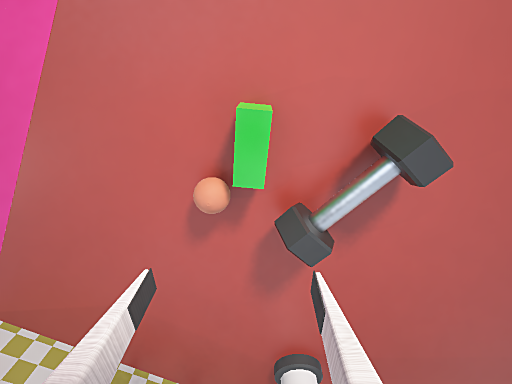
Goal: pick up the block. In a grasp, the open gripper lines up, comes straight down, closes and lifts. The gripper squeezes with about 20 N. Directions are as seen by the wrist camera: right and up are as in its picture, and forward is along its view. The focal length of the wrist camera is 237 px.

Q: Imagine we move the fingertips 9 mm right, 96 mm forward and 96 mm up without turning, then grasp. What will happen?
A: It's held firmly, and lifts cleanly.

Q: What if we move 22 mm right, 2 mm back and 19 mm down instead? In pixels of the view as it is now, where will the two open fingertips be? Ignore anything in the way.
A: (193, 312) and (353, 315)

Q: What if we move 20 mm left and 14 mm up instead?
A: (118, 254) and (275, 256)

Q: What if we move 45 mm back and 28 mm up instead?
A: (103, 249) and (340, 252)

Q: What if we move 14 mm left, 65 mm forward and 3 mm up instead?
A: (170, 247) and (276, 248)

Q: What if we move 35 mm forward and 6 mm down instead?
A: (175, 269) and (300, 271)

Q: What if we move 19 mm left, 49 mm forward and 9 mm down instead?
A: (157, 267) and (272, 269)

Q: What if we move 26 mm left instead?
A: (108, 278) and (264, 281)

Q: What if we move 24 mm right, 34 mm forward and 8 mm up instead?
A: (208, 249) and (334, 251)
